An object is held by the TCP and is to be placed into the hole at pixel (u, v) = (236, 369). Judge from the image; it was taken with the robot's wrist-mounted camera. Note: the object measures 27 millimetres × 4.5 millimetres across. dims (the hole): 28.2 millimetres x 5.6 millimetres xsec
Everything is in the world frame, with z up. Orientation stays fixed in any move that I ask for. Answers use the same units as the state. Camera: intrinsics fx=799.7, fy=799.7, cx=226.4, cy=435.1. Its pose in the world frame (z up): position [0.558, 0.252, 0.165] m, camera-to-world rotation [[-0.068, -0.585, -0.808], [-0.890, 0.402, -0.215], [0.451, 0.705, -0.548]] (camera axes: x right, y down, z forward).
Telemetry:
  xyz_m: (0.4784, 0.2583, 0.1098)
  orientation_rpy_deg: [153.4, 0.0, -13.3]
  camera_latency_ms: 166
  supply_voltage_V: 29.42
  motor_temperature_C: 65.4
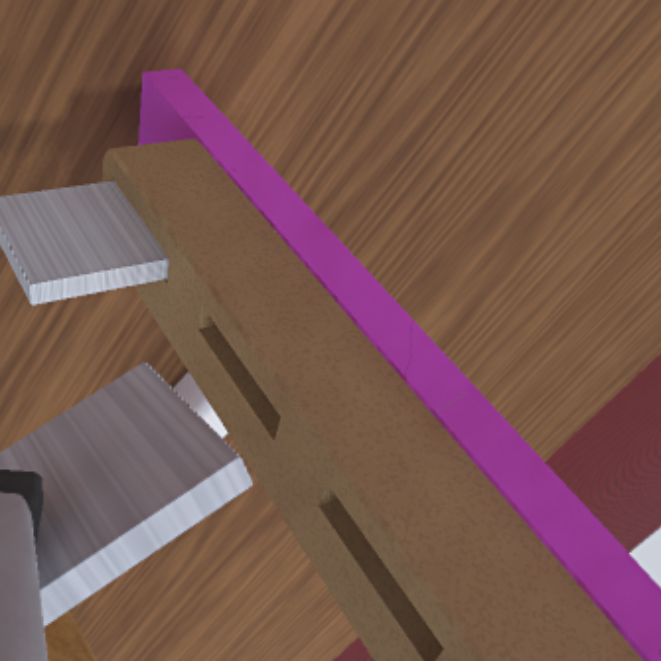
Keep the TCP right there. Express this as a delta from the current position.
(0.0000, 0.0000, 0.0000)
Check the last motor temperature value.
65.4 C
